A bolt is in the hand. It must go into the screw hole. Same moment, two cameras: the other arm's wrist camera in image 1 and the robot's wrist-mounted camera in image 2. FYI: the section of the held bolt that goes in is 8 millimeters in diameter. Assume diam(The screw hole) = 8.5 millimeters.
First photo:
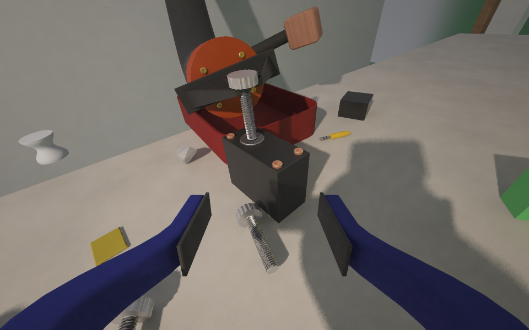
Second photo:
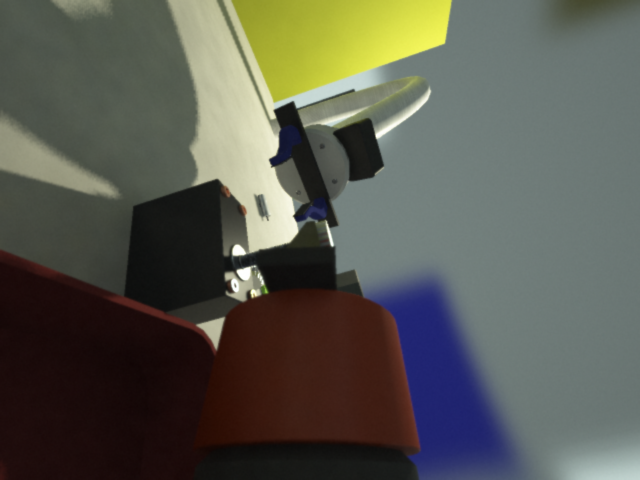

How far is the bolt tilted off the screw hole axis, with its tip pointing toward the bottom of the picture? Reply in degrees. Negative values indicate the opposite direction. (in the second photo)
-1
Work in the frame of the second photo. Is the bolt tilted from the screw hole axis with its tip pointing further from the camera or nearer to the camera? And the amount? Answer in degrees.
2° nearer
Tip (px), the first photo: (252, 137)
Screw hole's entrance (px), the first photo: (251, 137)
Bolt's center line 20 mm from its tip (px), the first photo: (248, 113)
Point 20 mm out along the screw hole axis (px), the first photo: (249, 113)
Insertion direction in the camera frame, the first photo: [0.06, 0.79, 0.61]
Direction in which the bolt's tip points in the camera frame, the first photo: [0.10, 0.77, 0.63]
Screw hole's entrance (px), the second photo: (241, 262)
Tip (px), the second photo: (242, 262)
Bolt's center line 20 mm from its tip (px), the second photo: (279, 252)
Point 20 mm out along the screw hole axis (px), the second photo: (278, 251)
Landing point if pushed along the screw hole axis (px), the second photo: (241, 262)
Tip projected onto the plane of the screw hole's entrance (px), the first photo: (252, 137)
